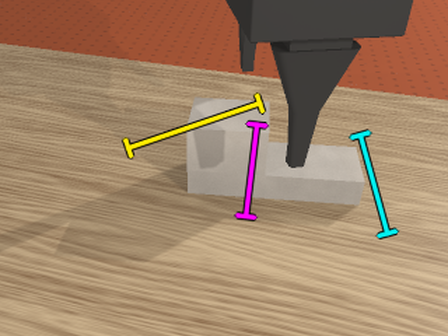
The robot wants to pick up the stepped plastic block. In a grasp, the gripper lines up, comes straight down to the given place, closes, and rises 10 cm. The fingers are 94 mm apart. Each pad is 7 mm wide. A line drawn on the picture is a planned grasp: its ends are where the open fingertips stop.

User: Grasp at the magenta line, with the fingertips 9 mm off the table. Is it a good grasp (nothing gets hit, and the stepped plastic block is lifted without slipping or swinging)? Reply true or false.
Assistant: true
